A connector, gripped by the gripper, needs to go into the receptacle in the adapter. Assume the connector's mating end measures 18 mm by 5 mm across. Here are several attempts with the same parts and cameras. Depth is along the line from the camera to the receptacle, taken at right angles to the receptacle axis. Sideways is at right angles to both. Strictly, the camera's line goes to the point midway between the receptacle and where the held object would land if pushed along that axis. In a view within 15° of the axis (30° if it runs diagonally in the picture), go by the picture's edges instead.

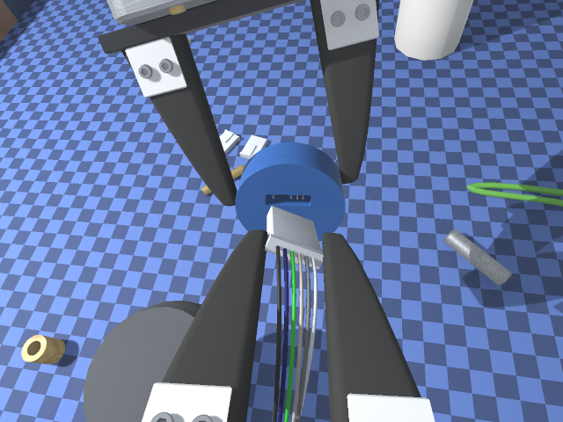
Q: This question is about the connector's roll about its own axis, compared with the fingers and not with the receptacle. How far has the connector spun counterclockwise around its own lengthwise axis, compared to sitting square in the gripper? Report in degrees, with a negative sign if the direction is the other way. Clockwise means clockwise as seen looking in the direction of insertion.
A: -22.3
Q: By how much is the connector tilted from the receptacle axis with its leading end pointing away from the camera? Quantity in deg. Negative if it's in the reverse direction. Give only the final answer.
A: +17.1
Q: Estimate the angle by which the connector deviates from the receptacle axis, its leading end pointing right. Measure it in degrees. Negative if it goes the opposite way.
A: -5.0
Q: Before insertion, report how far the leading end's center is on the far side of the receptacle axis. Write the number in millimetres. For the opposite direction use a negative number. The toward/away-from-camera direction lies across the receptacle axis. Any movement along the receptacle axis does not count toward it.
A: +1.3
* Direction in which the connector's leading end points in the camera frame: [-0.04, -0.41, 0.91]

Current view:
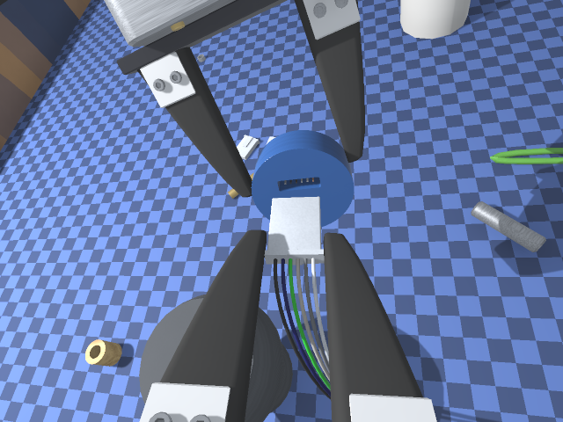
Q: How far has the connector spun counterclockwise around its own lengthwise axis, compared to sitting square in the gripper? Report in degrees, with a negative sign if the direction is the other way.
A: +5.7
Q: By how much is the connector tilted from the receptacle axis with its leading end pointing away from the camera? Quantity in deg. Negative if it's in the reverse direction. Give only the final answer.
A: -8.2
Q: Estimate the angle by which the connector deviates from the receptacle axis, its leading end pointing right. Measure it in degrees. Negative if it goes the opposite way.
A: 0.0
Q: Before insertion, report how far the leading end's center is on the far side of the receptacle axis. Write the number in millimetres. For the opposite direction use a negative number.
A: -7.8
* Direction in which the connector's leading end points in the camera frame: [0.05, -0.75, 0.66]

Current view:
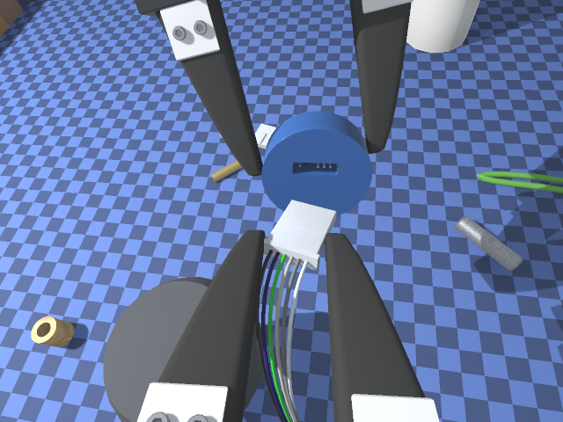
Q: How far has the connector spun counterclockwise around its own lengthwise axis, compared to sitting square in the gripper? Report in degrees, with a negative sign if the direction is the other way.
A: -0.7
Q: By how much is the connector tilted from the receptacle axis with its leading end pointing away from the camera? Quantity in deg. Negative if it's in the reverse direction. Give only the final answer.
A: +3.1
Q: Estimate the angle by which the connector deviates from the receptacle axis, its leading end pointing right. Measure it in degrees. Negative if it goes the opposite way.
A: +18.9
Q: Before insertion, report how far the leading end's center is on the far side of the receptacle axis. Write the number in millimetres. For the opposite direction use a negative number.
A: +6.3
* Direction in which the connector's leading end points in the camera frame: [0.38, -0.58, 0.72]

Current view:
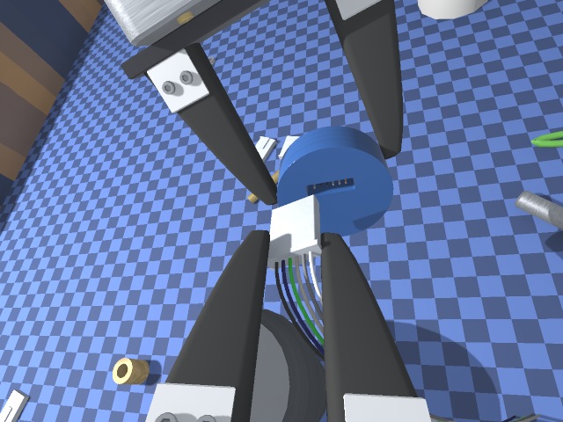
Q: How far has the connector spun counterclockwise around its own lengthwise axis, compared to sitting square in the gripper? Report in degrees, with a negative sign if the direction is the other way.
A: +28.5
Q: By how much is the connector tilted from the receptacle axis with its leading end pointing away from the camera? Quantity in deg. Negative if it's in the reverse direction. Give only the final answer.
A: 0.0
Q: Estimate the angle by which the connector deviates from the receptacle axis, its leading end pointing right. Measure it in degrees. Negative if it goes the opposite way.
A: 0.0
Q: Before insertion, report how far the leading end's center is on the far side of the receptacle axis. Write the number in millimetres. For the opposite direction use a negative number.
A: +2.7
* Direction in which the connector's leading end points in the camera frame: [0.05, -0.66, 0.75]

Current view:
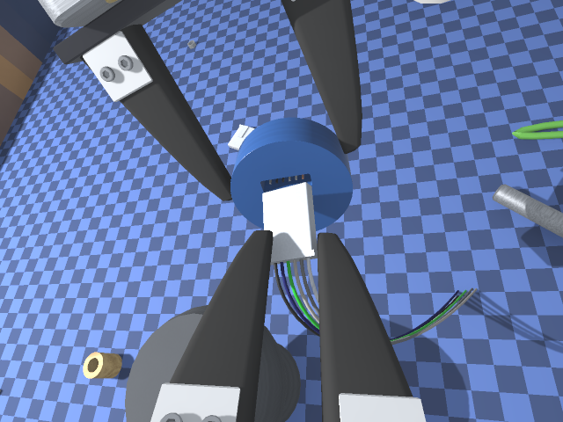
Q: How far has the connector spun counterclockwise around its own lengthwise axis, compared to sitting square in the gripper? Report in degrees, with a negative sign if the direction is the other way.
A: +26.9
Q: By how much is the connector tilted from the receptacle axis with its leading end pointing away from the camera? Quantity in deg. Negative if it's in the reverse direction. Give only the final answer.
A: -28.3
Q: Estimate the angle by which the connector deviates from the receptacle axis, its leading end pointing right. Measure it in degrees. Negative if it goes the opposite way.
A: -6.6
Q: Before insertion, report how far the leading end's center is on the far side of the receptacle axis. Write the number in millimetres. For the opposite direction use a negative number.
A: 0.0
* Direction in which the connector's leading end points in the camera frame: [-0.06, -0.95, 0.31]

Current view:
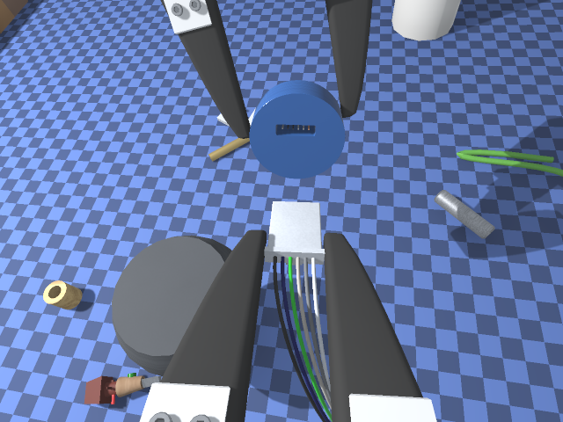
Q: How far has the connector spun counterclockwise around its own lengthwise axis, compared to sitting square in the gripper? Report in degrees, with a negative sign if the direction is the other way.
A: 0.0
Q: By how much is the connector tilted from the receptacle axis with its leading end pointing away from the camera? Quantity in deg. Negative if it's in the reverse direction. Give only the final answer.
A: 0.0
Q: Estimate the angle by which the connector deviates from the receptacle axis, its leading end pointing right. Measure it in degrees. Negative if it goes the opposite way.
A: -0.1
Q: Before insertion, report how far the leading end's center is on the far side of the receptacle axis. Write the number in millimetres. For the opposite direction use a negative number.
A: +7.4
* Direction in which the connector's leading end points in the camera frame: [0.05, -0.66, 0.75]

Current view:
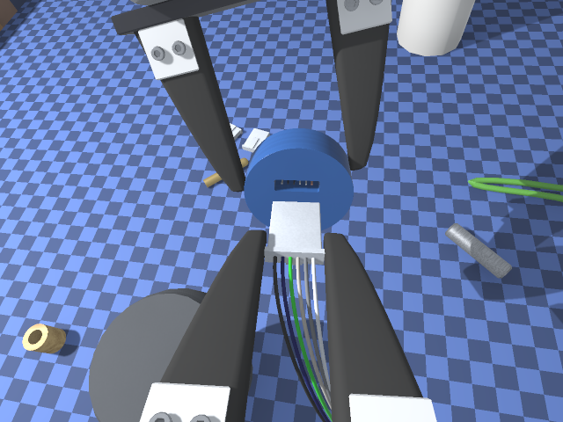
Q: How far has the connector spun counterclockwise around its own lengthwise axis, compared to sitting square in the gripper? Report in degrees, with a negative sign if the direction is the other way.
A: 0.0
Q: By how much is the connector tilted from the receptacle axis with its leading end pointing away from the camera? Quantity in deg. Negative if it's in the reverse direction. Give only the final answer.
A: 0.0
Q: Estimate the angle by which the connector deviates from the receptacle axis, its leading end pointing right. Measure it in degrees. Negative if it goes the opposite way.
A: 0.0
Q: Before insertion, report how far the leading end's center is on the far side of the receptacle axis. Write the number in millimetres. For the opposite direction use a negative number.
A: 0.0
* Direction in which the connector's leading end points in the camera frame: [0.05, -0.66, 0.75]

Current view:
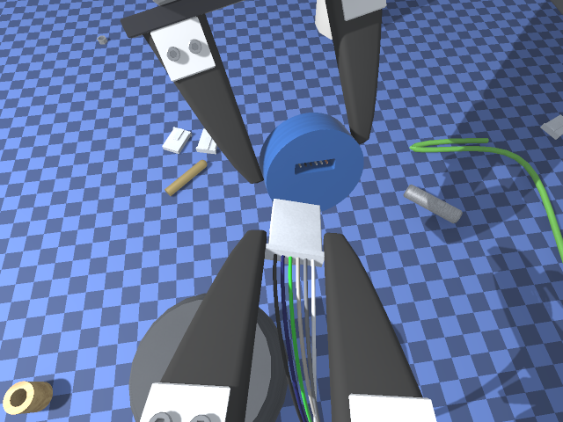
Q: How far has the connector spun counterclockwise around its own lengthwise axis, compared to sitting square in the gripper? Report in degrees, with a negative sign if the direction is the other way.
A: -8.6
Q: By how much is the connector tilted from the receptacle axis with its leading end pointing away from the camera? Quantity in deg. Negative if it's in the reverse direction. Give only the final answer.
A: +7.4
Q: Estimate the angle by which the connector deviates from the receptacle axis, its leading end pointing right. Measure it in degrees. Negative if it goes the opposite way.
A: +15.6
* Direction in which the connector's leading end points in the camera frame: [0.05, -0.66, 0.75]
